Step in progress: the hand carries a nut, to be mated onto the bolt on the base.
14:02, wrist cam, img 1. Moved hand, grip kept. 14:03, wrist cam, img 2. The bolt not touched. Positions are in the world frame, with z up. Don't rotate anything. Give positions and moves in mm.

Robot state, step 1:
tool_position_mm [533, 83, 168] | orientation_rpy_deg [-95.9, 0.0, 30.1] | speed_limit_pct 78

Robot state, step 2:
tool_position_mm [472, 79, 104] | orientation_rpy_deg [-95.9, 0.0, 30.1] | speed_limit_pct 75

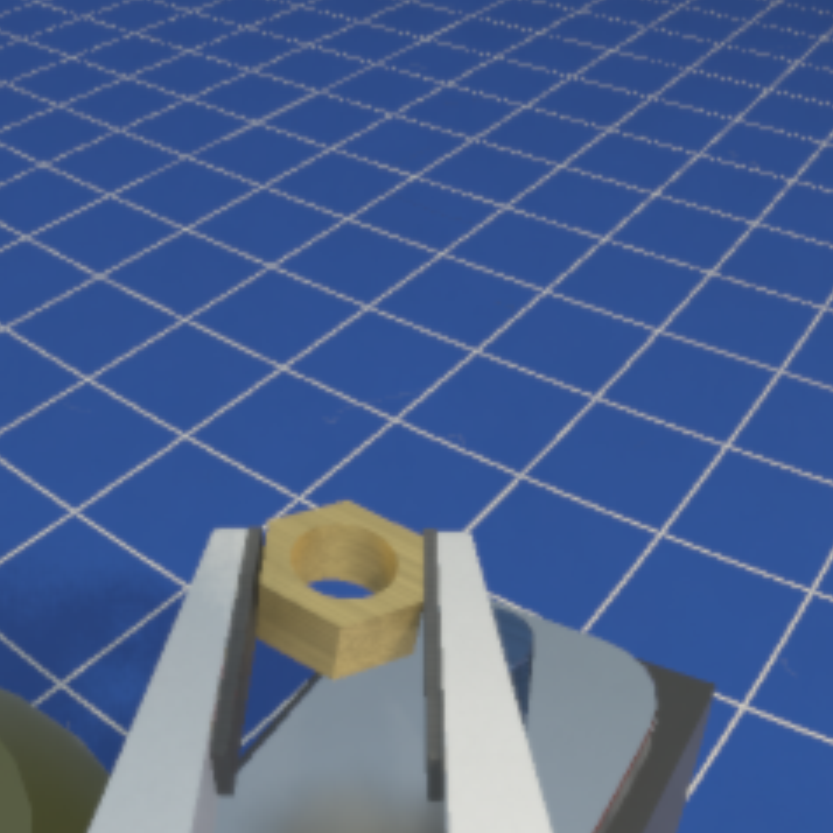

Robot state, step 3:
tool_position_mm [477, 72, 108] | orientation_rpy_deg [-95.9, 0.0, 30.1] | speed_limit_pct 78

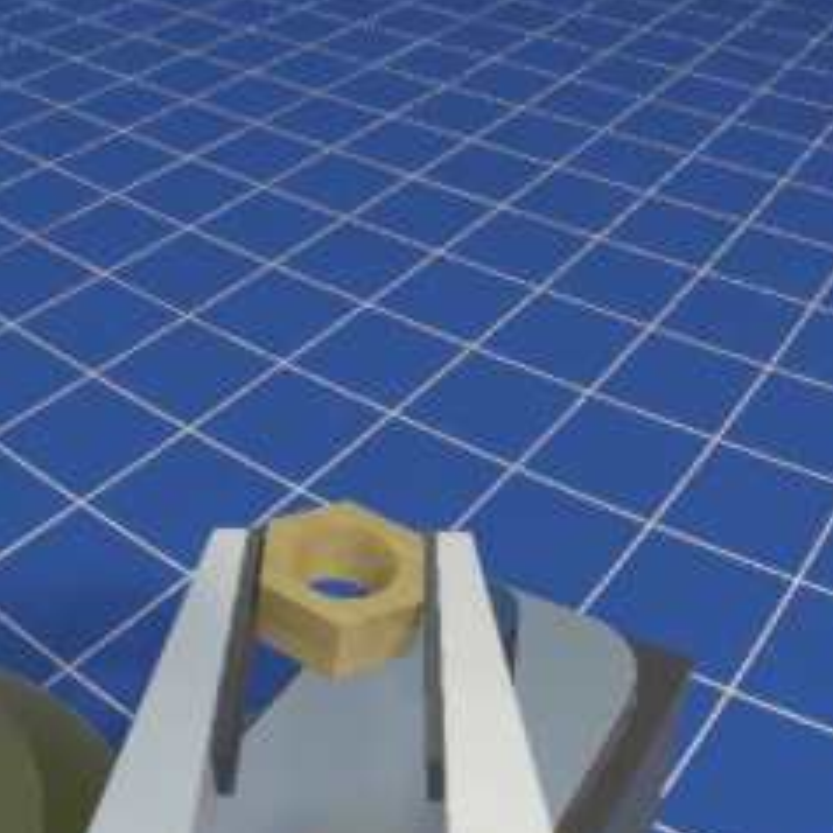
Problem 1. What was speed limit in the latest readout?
78%
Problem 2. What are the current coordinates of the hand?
[477, 72, 108]
